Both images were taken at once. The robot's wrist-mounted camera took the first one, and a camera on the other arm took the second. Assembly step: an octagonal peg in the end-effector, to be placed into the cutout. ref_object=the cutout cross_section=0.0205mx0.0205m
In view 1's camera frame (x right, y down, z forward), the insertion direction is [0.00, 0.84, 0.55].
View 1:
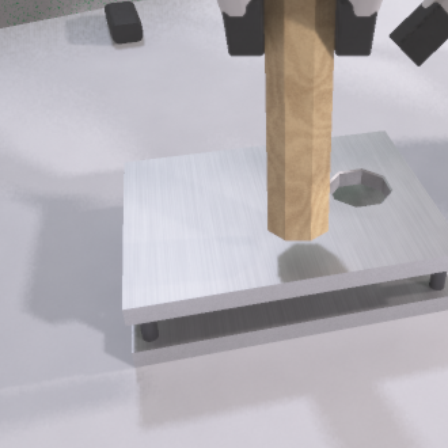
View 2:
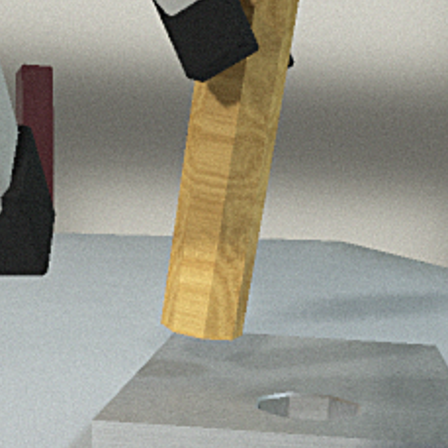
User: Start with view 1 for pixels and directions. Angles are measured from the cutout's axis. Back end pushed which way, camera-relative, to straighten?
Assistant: Toward the camera.
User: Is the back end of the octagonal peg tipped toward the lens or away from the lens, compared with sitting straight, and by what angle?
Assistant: Away from the lens, 7°
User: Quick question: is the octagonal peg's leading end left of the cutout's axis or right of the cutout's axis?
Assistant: Left
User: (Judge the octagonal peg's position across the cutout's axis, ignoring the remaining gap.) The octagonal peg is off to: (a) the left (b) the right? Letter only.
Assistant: a
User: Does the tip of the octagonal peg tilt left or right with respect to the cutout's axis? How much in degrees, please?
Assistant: 0 deg
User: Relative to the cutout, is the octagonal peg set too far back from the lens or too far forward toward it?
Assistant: Too far forward toward the lens, 33.3 mm.
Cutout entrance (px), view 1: (359, 187)
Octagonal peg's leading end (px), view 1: (298, 224)
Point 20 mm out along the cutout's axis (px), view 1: (362, 138)
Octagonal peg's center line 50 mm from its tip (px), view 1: (299, 63)
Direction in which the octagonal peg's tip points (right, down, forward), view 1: [-0.01, 0.90, 0.43]
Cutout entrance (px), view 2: (308, 405)
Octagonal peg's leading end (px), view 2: (201, 329)
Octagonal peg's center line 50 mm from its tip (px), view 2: (236, 106)
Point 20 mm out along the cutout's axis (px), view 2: (314, 309)
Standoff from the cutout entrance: 9.5 mm
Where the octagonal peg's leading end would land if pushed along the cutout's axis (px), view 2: (200, 369)
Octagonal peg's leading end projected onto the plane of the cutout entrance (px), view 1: (298, 248)
